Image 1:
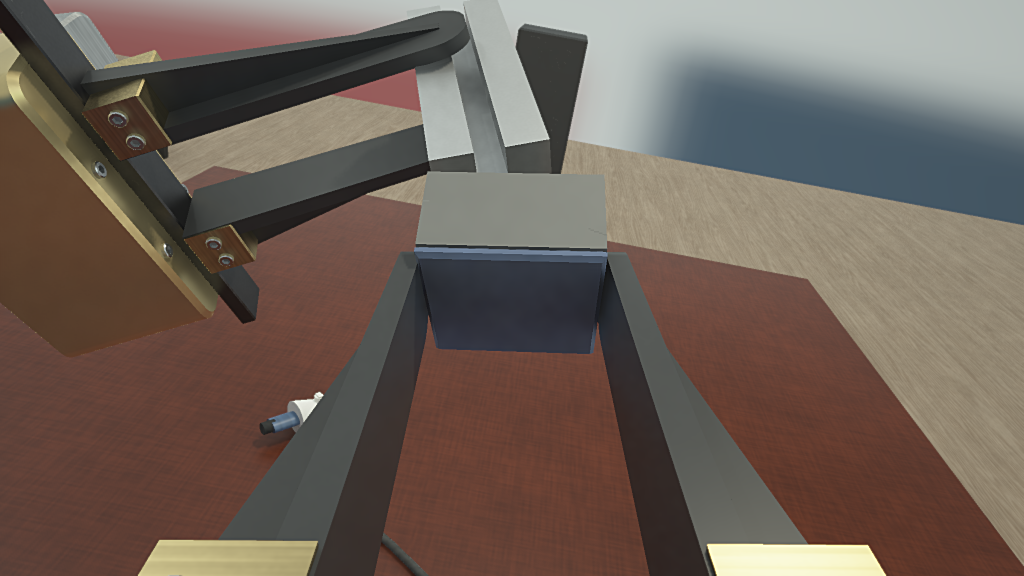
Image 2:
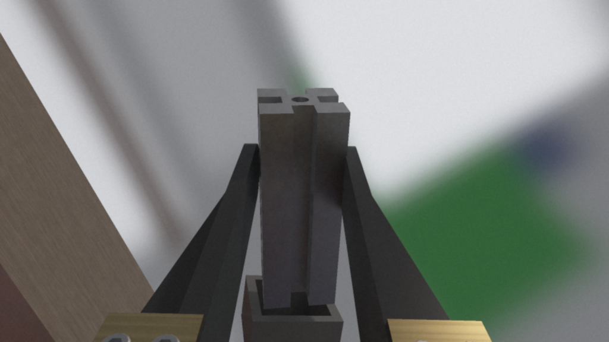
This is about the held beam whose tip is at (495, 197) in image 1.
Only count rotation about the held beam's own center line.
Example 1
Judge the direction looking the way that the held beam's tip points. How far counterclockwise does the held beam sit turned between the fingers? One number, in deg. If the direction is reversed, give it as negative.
8
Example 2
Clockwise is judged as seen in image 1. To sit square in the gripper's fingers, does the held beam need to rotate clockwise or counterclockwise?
counterclockwise
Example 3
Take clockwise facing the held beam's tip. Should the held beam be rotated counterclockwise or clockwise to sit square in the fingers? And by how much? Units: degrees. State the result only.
8° counterclockwise
